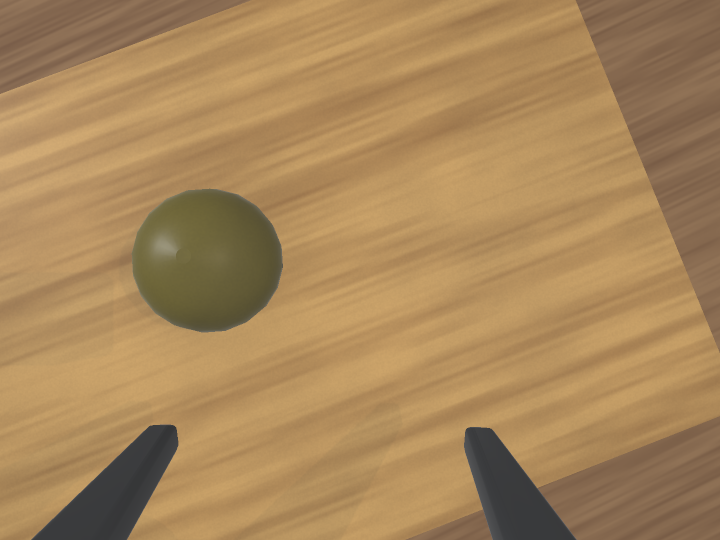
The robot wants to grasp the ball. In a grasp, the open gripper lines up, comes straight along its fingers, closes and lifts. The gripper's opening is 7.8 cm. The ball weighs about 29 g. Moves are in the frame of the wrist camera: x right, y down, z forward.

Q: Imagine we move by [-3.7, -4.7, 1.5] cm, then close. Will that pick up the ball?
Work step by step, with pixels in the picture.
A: Open fingertips: [74, 265] and [330, 267]
Their height above the table: 2.8 cm
Way in: clear.
The fingers overlap it by 1.6 cm from their tips.
Width at the pads: 4.2 cm
Once gripped, the pads press on it about 10° from head-on.
Weight: about 29 g
Center of mass: [210, 260]
The pads can hold that.
Answer: Yes
